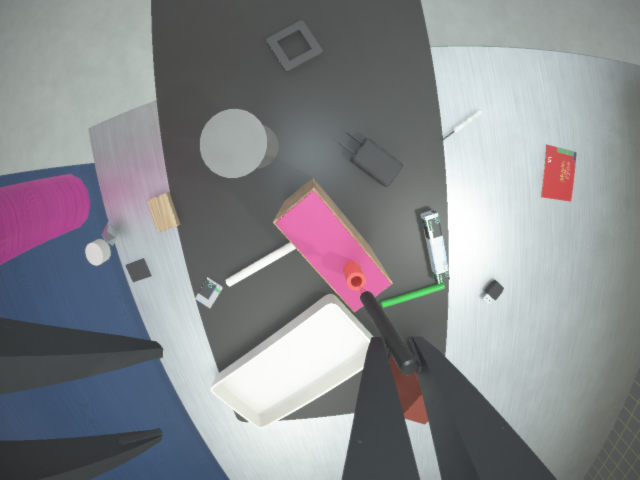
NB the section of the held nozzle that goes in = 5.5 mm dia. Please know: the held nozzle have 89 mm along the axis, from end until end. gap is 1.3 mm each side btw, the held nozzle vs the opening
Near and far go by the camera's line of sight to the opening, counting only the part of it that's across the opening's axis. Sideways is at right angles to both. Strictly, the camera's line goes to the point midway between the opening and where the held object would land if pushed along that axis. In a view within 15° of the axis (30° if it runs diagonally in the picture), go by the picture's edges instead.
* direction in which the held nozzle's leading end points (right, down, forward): [-0.13, -0.26, 0.96]
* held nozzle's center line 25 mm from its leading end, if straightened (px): (366, 303)
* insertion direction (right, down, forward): [-0.03, -0.26, 0.96]
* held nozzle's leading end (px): (359, 286)
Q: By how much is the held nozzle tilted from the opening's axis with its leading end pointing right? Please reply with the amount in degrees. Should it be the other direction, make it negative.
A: -5.5
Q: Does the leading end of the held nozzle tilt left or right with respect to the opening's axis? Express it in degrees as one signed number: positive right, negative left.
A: -5.5
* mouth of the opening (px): (356, 281)
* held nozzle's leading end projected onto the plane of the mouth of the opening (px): (357, 281)
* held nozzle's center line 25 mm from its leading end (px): (370, 303)
